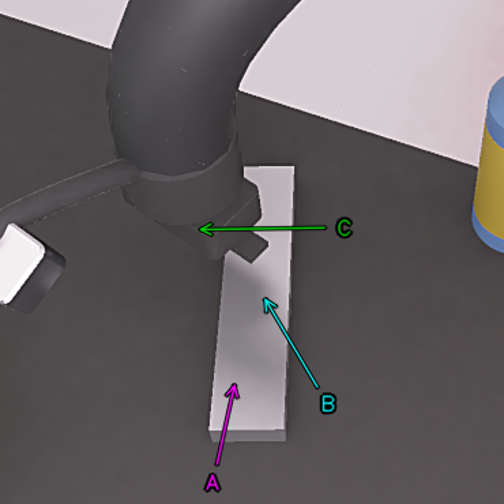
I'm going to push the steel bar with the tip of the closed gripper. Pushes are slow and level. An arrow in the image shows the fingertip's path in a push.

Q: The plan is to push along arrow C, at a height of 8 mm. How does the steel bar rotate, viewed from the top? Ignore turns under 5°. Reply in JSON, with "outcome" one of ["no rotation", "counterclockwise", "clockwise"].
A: {"outcome": "counterclockwise"}
